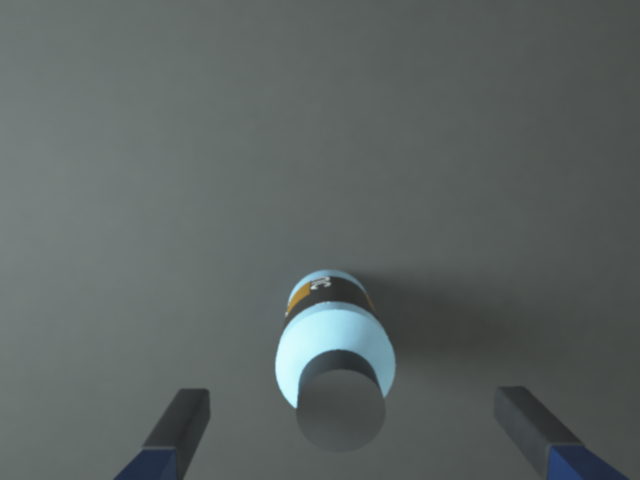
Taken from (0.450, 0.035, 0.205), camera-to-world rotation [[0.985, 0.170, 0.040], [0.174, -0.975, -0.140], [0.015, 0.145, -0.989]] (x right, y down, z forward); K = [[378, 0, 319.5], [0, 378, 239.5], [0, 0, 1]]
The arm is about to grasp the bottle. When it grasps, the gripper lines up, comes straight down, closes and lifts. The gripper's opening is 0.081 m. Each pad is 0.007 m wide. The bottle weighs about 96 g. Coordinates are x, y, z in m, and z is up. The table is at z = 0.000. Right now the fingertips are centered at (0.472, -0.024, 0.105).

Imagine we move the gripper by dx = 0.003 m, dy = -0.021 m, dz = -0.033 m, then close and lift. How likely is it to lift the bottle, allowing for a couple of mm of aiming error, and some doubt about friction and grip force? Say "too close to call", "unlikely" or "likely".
unlikely

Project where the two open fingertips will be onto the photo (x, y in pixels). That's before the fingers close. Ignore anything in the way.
(235, 406) and (448, 404)

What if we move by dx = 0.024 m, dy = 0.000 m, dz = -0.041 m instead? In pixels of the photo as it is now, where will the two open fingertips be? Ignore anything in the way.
(298, 353) and (502, 352)

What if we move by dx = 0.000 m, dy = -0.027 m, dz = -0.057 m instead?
(237, 386) and (419, 385)

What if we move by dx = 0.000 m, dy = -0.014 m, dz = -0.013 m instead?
(215, 422) and (464, 420)

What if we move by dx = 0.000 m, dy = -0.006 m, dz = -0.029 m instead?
(229, 374) and (452, 373)

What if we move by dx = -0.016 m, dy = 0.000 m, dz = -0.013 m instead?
(171, 373) and (427, 371)

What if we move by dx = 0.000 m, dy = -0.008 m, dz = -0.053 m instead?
(241, 351) and (431, 350)

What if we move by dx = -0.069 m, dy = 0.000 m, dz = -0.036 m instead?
(51, 320) and (270, 319)
